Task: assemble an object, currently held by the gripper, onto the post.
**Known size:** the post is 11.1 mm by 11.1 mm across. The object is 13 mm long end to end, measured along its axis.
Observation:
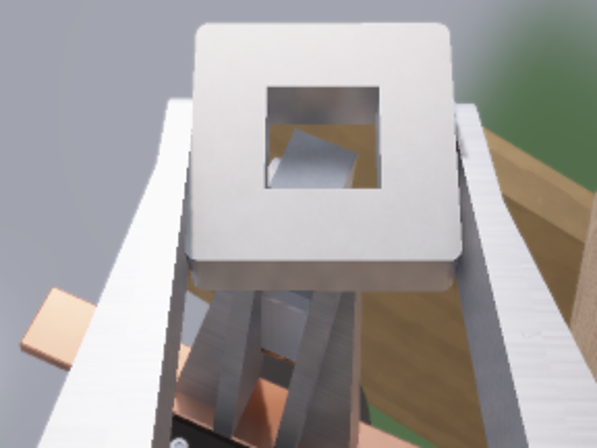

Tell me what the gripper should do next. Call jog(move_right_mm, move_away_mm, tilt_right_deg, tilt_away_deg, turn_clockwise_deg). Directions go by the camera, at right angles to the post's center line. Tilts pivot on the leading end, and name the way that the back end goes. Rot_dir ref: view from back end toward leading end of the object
jog(-1.5, 2.6, 3, -5, 23)
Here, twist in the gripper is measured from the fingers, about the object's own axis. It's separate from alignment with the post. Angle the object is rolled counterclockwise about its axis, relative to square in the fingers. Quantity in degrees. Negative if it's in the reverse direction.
-0.1
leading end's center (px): [322, 172]
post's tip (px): [313, 170]
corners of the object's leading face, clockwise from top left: [203, 65], [441, 64], [454, 292], [192, 291]
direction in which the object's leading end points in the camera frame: [0.02, 0.47, 0.88]
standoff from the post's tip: 0.0062 m
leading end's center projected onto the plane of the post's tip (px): [321, 186]
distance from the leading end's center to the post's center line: 0.0030 m
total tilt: 5.4°
